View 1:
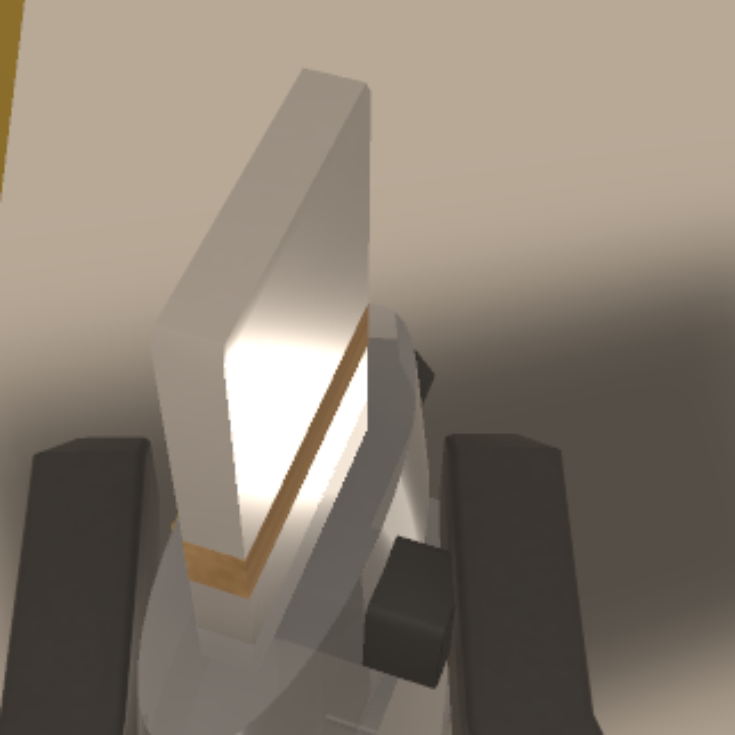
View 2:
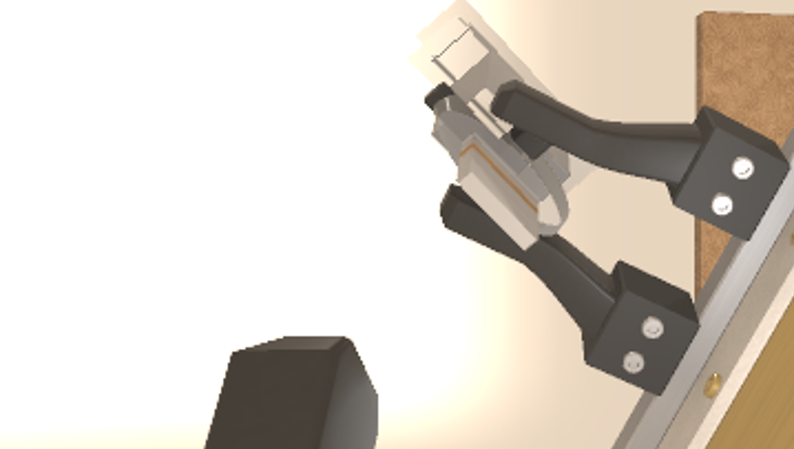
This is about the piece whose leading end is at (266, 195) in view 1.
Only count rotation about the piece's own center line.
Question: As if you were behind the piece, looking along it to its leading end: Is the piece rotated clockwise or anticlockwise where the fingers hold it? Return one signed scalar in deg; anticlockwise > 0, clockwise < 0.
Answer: 21
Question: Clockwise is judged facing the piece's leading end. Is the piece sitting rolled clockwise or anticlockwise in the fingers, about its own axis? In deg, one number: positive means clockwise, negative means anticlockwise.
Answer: 21
